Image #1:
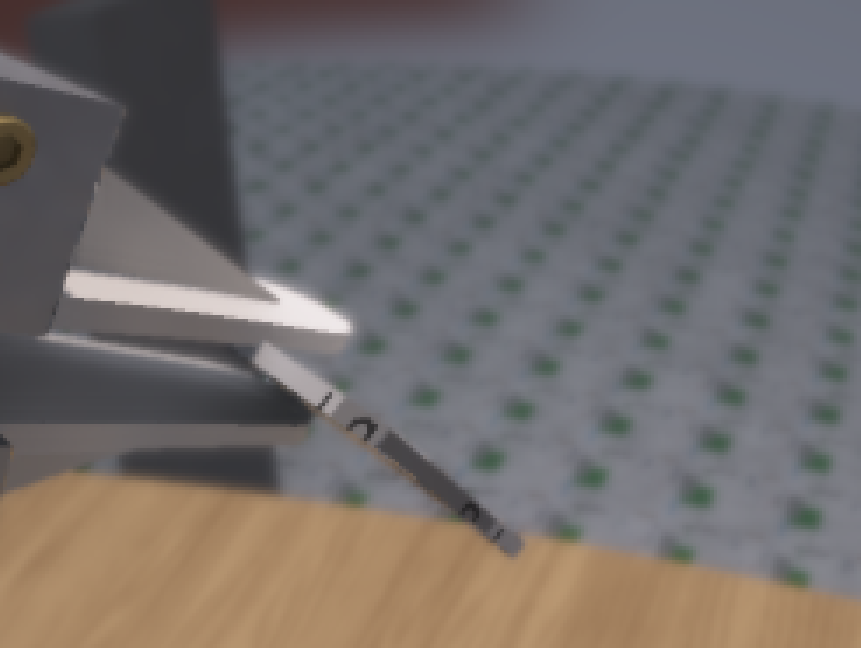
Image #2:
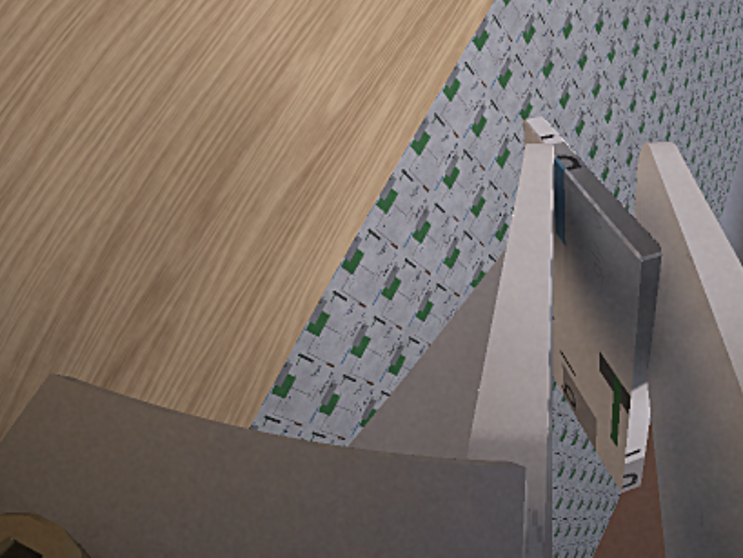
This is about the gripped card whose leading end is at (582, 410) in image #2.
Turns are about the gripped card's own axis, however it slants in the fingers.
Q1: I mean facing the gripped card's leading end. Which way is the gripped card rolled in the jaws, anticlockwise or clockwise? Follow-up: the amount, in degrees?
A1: 22 degrees clockwise

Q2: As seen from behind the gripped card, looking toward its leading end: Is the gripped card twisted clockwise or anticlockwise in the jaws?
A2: Anticlockwise
